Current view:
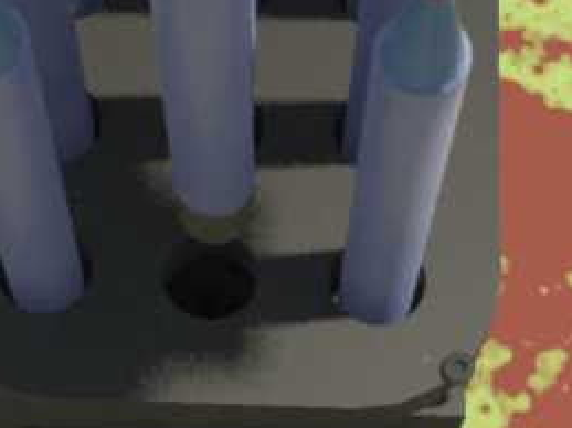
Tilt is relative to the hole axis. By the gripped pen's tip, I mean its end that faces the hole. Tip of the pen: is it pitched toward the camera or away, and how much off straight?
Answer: Away, 3°
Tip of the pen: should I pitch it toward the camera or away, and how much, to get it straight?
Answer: Toward, 3°
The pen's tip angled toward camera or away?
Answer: away
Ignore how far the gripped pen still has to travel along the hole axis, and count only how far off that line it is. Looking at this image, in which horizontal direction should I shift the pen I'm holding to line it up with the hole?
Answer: To the left.
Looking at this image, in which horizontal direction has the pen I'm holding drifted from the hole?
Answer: To the right.
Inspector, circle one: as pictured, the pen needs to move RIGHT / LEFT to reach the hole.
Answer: Left
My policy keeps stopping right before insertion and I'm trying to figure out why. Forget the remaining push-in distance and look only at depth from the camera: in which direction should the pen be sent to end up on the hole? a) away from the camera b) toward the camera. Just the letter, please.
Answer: b
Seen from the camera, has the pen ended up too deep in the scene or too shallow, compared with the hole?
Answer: Too deep
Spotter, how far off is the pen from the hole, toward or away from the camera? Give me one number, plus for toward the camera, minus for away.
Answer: -5 mm
